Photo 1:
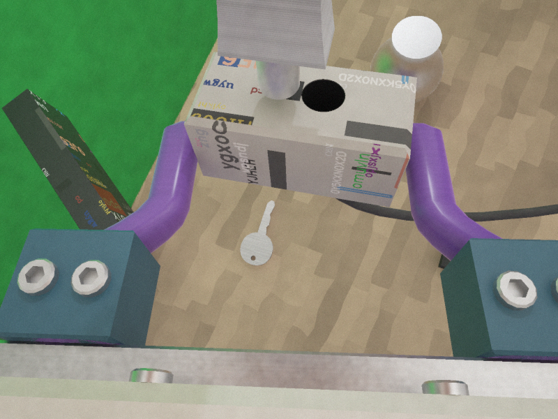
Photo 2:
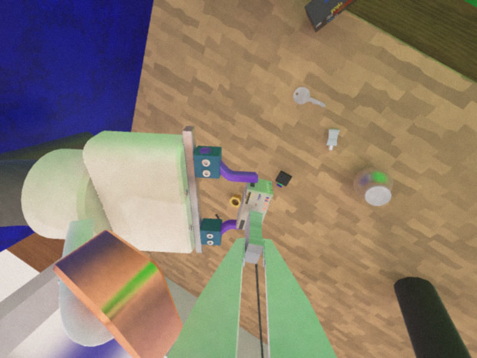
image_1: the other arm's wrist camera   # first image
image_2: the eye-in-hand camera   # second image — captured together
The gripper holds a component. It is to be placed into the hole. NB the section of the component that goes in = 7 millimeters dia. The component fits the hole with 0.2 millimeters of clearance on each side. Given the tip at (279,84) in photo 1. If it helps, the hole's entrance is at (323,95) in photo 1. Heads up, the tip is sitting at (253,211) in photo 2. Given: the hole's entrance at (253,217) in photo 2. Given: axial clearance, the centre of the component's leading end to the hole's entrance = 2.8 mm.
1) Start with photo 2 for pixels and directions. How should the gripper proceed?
Move the component 7.7 mm away from the camera. Then slide it straight in.
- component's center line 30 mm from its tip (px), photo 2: (252,246)
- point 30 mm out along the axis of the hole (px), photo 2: (252,250)
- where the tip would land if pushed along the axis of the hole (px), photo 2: (253,209)
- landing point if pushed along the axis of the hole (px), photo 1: (279,96)
